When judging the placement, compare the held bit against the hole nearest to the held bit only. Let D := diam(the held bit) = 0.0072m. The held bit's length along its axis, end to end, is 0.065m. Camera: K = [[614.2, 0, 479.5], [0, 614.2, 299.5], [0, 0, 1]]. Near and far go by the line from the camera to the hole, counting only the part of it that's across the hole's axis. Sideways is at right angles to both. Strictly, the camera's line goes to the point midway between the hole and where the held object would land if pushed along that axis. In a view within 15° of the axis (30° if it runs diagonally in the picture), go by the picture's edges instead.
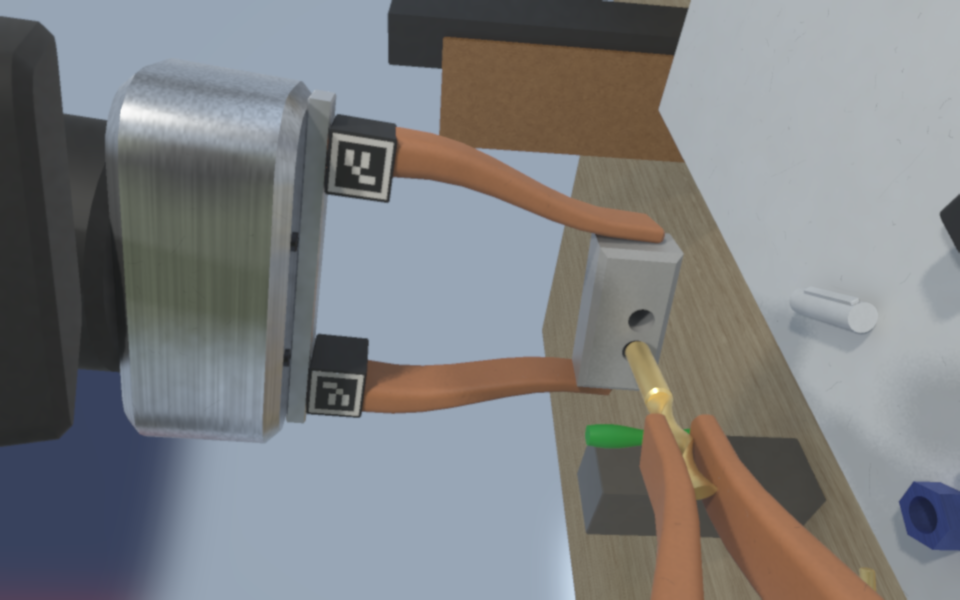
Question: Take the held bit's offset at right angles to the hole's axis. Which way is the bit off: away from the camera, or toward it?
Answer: toward
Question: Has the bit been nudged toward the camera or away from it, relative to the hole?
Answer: Toward it
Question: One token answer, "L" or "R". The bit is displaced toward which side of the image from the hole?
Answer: R
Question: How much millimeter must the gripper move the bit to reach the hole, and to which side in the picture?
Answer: 1 mm to the left
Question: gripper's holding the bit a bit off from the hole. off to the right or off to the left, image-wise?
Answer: to the right
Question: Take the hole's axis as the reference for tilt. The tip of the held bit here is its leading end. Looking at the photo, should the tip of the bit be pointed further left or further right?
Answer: It should be pointed further right.
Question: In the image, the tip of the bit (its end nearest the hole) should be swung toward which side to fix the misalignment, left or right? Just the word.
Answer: right
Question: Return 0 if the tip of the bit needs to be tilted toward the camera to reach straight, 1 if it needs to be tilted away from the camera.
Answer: 0
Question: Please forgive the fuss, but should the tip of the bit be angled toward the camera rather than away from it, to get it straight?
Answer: Yes
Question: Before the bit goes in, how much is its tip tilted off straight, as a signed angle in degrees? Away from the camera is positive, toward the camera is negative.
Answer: +4°
